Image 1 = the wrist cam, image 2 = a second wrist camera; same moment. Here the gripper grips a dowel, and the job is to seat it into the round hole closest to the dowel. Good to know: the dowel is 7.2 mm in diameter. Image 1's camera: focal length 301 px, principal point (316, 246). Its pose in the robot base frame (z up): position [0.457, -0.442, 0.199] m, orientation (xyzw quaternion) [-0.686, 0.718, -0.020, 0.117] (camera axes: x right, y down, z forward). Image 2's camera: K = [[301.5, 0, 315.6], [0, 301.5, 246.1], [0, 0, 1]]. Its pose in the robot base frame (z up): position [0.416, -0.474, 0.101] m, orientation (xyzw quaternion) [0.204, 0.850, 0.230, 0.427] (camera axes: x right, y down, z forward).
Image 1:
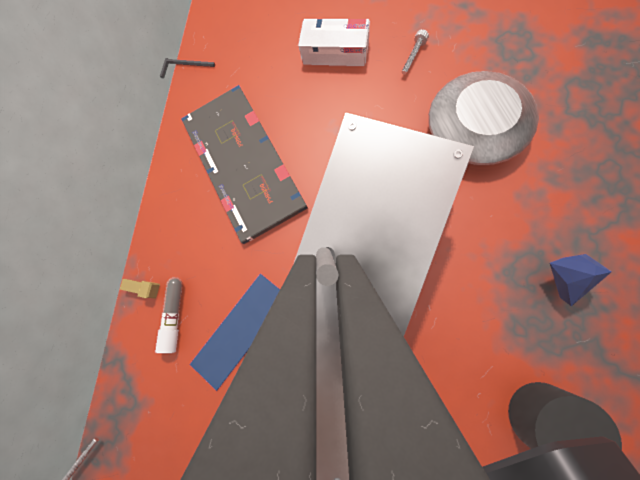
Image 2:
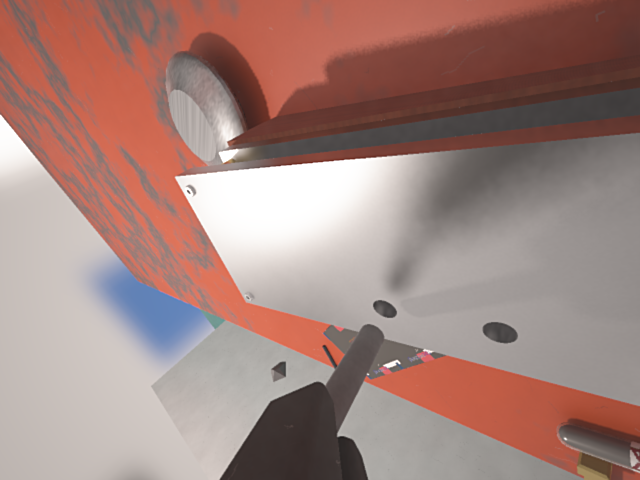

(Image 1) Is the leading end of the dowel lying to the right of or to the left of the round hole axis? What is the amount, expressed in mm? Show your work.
Tip at (323, 254), round hole at (327, 254)
Gap along the axis ≈ 10.2 mm
Pushed straight in, it lands at (327, 254)
Its miss has a component of 0.0 px right
Scale that way ≈ 1.95 px/mm
Offset = 0.0 / 1.95 = 0.0 mm
=> 0.0 mm
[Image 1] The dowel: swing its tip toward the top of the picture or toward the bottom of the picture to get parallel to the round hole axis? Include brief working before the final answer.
Tip at (323, 254)
30 mm back along its center line: (325, 266)
If it were straight, that would be at (309, 255)
The difference has a component of 11.3 px toward the bottom of the picture
At about 2.67 px/mm, that's 11.3 / 2.67 = 4.2 mm
Its rear end leans asin(4.2 / 30) = 8° that way, so its tip points toward the top of the picture
=> Down
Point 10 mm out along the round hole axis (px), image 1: (323, 254)
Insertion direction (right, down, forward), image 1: [0.20, 0.02, 0.98]
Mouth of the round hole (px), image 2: (384, 309)
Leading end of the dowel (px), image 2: (372, 334)
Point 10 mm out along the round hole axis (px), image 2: (372, 334)
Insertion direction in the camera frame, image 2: [0.50, -0.59, 0.64]
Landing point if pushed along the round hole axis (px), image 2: (384, 309)
